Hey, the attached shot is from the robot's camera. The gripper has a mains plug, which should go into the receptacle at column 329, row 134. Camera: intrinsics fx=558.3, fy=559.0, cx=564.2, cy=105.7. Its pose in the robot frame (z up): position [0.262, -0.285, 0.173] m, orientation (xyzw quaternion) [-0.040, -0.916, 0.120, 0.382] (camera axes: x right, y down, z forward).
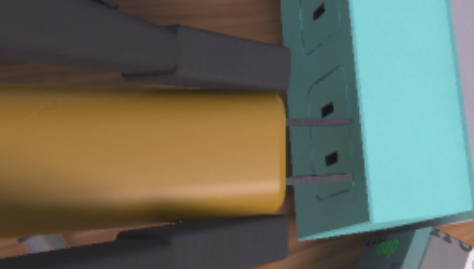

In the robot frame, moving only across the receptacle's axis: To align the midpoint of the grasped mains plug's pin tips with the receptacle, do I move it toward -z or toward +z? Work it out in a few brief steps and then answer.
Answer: Move toward the bottom of the picture ≈ -3.7 mm, along [0.00, 0.98, -0.20]
Move further from the camera ≈ 14.9 mm, along [0.00, -0.20, -0.98]
z: -3.7 × -0.2 + 14.9 × -0.98 = -13.9 mm
Answer: -z
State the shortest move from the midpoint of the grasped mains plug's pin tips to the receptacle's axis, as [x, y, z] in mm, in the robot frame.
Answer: [0.0, -6.6, -13.8]
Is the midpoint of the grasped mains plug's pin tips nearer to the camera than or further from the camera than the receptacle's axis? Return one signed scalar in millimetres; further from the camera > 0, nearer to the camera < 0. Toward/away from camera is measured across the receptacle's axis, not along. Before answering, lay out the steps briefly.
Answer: Tip at [349, 149], receptacle at [329, 134]
Gap along the axis ≈ 1.5 mm
Pushed straight in, it lands at [355, 148]
Its miss has a component of 26.0 px nearer to the camera
Scale that way ≈ 1.75 px/mm
Offset = 26.0 / 1.75 = 14.9 mm
Answer: -14.9
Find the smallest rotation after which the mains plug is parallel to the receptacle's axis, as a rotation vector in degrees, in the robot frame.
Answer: [0, -6, 1]
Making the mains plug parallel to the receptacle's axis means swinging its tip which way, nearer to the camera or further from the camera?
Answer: further
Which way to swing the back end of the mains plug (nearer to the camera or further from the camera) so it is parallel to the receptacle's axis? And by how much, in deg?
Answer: 6° nearer
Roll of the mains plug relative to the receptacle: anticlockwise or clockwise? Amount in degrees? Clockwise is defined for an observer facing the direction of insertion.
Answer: 11° clockwise
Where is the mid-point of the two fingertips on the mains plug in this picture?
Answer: [264, 152]
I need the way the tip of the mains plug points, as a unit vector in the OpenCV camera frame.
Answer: [0.78, 0.01, 0.63]
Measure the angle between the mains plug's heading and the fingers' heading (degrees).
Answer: 34
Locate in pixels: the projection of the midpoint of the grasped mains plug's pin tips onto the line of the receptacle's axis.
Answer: [323, 134]
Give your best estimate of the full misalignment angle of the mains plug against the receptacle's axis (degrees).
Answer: 6
